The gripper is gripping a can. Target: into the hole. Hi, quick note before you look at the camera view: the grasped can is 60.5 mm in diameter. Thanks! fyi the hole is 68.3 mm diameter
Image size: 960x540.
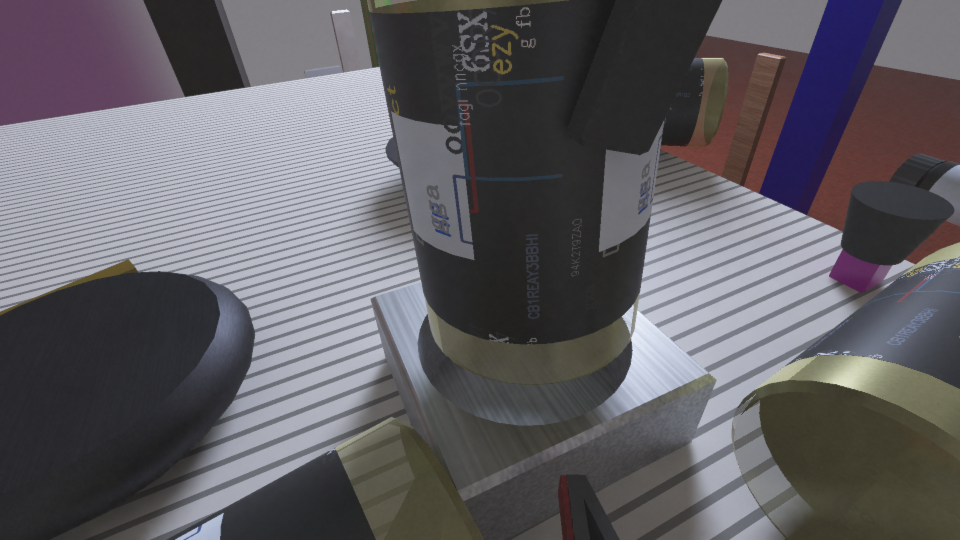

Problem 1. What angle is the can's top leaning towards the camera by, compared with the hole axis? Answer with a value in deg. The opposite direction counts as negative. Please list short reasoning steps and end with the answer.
If it were straight, the can would be seen about 48° from end-on
It's seen about 51° from end-on
Its top leans 51 - 48 = 3° farther from the camera, so its lower end points closer to the camera
=> -3

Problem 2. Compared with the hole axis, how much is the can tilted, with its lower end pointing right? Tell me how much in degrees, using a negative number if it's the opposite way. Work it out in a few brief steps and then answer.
Lower end at [530, 312]
50 mm back along its center line: [525, 151]
If it were straight, that would be at [533, 155]
The difference has a component of 8.5 px left
At about 4.22 px/mm, that's 8.5 / 4.22 = 2.0 mm
Its top leans asin(2.0 / 50) = 2° that way, so its lower end points right
=> +2

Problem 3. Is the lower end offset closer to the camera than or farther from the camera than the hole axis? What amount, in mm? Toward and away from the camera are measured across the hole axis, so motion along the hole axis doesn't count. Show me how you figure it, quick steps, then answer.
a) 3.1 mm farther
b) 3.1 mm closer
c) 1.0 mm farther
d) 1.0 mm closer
Lower end at [530, 312], hole at [522, 333]
Gap along the axis ≈ 12.0 mm
Pushed straight in, it lands at [529, 340]
Its miss has a component of 6.9 px closer to the camera
Scale that way ≈ 2.24 px/mm
Offset = 6.9 / 2.24 = 3.1 mm
=> b

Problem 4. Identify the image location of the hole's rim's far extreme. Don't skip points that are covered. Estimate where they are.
[524, 270]

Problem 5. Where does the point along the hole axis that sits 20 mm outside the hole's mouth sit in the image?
[523, 285]

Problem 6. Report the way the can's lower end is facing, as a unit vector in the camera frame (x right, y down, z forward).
[0.09, 0.83, 0.55]
